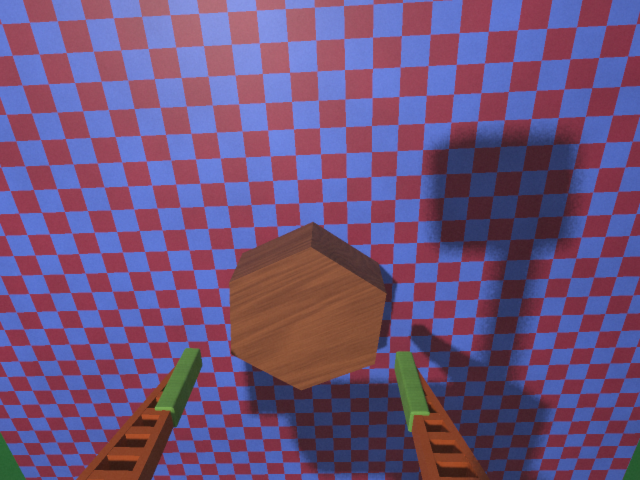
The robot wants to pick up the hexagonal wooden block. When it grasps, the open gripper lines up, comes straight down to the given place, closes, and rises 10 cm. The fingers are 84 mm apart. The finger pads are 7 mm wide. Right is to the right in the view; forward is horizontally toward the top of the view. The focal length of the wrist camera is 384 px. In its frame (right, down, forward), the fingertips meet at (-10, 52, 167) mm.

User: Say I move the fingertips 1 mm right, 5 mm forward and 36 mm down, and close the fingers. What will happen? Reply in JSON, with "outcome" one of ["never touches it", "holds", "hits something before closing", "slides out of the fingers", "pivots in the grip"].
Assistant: {"outcome": "holds"}
